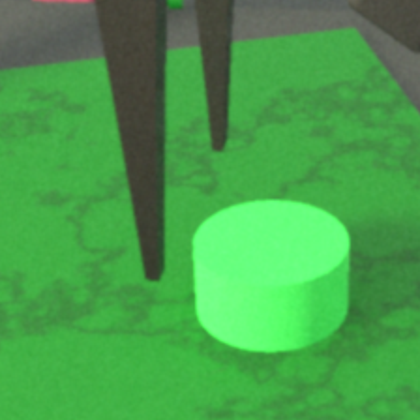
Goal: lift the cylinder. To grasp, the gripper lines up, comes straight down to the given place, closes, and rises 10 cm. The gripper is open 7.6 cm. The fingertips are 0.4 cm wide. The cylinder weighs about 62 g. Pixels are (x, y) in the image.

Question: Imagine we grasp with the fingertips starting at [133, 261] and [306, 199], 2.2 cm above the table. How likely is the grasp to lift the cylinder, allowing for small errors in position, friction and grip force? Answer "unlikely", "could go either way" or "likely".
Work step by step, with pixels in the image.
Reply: Way in: clear.
The fingers overlap it by 0.6 cm from their tips.
They meet a corner or a slope.
That's too steep for friction to hold.
Answer: unlikely
